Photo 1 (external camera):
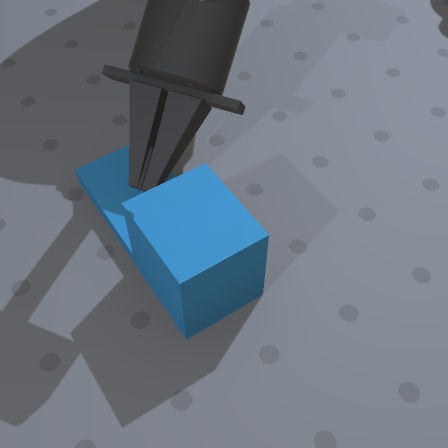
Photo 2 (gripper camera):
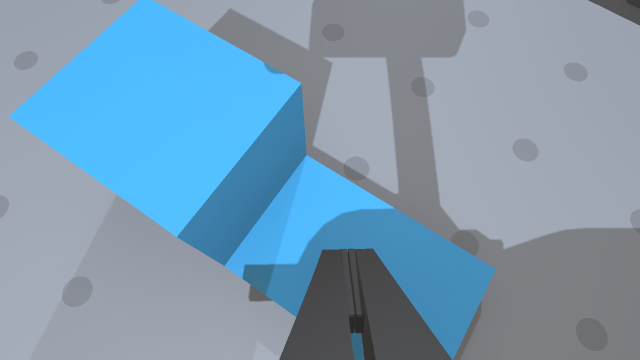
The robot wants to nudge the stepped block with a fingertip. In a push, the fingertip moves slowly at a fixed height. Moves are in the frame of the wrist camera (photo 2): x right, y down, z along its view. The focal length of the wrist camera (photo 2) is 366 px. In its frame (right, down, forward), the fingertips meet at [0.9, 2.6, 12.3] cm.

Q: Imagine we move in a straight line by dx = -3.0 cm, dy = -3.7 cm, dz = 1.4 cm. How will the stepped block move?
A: It slides, and turns counterclockwise by about 10° (seen from above).

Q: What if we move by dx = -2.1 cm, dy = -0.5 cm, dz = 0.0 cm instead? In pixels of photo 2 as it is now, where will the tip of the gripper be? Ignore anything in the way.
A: [284, 242]

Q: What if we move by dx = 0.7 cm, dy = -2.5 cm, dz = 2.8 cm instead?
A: [359, 180]
